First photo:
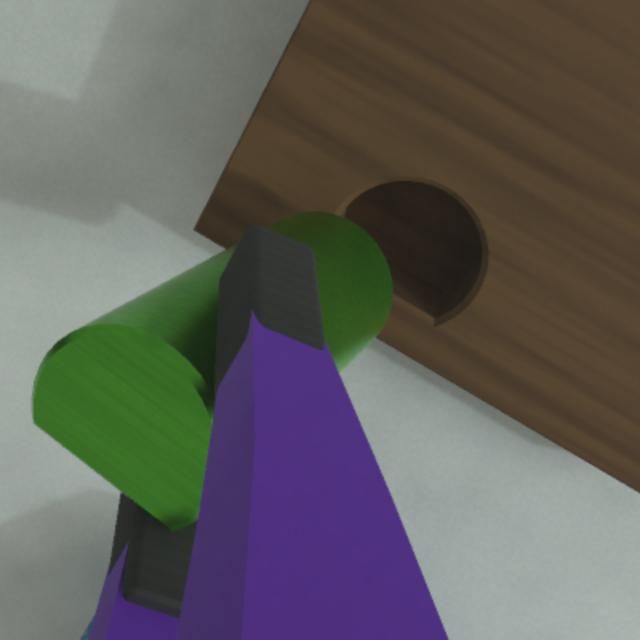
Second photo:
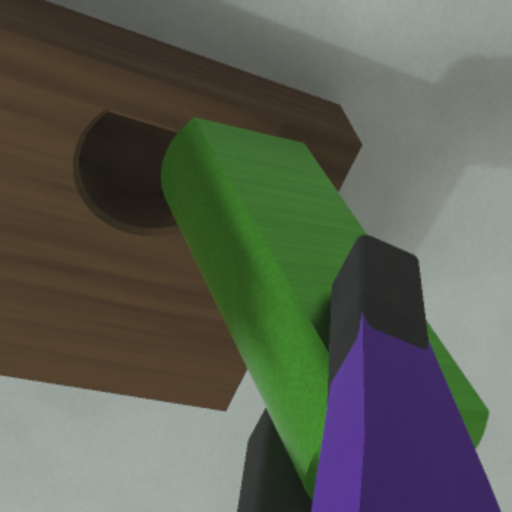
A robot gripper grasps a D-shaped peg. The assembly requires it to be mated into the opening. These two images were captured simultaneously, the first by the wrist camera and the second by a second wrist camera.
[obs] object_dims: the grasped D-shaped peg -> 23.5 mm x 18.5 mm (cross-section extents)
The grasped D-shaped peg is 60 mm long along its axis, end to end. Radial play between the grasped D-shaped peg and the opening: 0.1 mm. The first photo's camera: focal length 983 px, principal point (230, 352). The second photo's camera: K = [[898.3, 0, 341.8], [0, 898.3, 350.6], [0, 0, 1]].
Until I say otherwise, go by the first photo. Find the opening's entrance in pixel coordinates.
(404, 256)
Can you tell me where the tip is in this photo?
(320, 285)
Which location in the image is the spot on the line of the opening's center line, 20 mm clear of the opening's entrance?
(386, 305)
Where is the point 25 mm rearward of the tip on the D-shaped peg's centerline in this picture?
(257, 332)
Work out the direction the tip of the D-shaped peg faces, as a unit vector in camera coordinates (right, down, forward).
[0.42, -0.31, 0.85]
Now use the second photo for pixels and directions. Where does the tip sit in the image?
(233, 164)
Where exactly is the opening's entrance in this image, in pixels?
(155, 169)
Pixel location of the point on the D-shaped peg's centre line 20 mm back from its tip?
(278, 242)
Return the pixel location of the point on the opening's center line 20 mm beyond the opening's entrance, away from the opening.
(169, 238)
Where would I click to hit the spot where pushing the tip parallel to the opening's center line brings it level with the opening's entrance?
(225, 142)
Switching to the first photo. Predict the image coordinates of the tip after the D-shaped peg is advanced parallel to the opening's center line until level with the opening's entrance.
(329, 268)
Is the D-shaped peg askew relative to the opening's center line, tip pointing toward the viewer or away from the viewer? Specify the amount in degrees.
2° away
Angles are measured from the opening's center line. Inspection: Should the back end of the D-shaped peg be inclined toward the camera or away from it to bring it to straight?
The back end should be inclined 2° away from the camera.
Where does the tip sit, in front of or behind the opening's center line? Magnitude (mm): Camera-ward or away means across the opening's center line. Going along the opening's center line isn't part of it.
6.9 mm behind
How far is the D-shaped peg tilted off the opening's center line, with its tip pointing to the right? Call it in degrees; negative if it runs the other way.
+10
